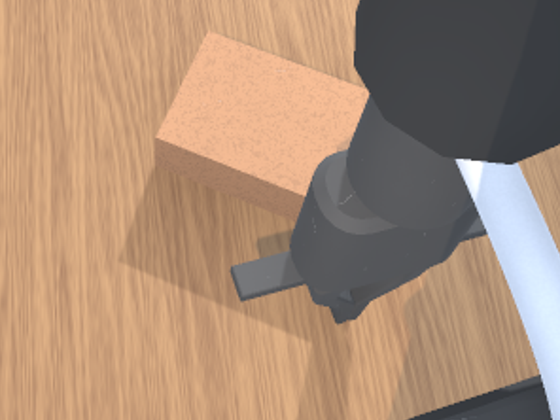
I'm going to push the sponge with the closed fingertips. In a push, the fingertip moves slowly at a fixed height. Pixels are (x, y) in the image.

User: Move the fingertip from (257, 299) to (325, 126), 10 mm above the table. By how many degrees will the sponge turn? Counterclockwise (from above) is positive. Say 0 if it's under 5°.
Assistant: 43
